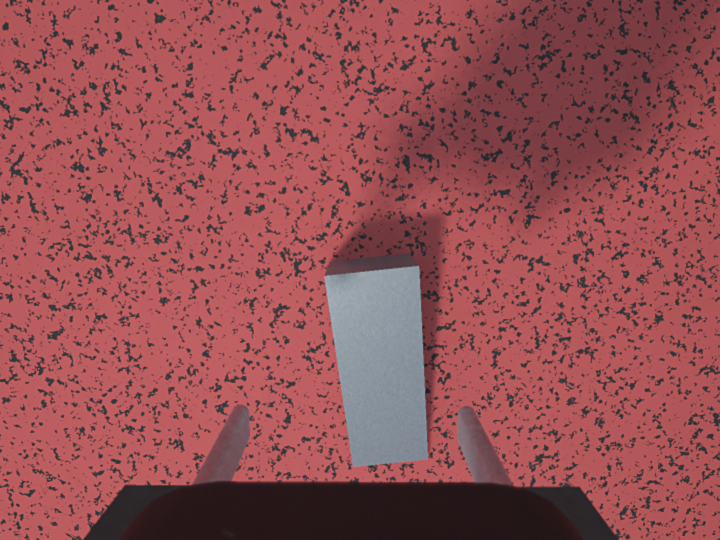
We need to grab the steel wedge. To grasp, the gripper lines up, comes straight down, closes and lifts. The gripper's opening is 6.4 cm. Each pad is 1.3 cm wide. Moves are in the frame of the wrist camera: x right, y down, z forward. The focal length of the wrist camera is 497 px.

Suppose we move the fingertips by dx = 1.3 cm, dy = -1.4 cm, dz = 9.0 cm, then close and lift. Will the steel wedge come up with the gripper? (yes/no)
yes

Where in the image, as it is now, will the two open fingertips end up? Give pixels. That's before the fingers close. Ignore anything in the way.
(316, 337) and (446, 338)

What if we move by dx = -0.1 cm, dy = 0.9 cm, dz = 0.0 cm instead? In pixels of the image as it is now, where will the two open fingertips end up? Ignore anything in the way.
(245, 452) and (452, 453)

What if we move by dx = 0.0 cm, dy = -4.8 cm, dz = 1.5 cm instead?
(260, 268) and (448, 269)

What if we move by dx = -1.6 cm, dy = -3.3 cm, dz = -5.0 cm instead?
(120, 339) and (427, 341)

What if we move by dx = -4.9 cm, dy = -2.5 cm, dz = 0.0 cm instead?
(91, 340) and (299, 342)
